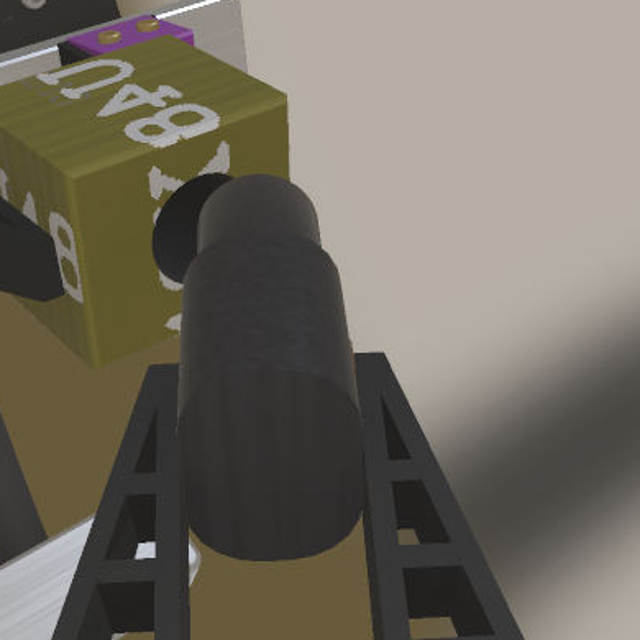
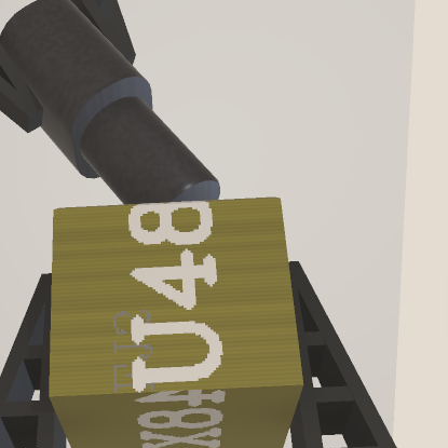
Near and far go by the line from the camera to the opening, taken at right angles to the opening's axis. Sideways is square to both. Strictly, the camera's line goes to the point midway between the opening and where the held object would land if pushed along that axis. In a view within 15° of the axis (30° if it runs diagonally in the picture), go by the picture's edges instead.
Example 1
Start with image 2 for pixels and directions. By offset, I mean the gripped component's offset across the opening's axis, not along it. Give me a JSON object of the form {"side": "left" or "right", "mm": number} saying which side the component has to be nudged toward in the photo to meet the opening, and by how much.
{"side": "left", "mm": 1.9}
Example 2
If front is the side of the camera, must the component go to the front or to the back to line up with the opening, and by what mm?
To the front, 4.5 mm.
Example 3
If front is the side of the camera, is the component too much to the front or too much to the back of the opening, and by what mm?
Too much to the back, 4.5 mm.
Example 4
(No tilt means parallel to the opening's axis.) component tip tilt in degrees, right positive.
34
